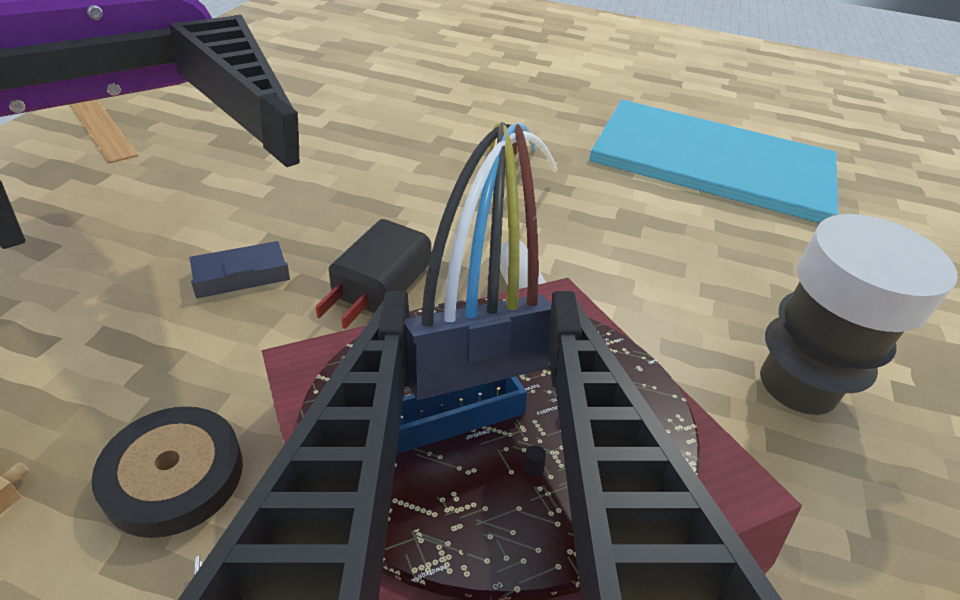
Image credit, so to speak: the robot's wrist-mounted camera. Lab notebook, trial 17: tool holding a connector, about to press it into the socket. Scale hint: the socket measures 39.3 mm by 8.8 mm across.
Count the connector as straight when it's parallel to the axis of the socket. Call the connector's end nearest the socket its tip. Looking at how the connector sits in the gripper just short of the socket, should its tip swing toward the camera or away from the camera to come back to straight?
Its tip should swing 7° away from the camera.

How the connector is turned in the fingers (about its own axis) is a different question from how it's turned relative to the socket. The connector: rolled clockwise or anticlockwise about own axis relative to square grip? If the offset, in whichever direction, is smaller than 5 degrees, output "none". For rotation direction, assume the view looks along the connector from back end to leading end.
Anticlockwise

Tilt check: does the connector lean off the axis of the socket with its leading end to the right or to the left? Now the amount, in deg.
1 degree left

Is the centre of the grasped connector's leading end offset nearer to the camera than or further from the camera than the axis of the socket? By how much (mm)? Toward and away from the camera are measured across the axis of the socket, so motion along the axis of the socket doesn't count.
2.5 mm nearer

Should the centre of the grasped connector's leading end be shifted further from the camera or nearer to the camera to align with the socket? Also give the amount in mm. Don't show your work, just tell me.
2.5 mm further

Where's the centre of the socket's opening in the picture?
[451, 398]

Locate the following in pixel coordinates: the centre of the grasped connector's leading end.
[478, 376]

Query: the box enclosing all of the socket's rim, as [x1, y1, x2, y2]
[380, 371, 519, 428]

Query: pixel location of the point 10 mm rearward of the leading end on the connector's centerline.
[480, 344]

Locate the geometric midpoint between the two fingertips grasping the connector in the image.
[479, 319]

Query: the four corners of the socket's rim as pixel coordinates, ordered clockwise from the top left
[380, 407], [506, 371], [519, 389], [389, 428]

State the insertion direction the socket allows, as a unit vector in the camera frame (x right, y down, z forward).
[-0.02, 0.82, 0.57]

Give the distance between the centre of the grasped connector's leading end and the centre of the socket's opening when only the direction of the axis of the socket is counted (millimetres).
10.7

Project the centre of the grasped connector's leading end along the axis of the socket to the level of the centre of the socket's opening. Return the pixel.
[478, 404]

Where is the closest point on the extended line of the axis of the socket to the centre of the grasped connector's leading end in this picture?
[451, 370]
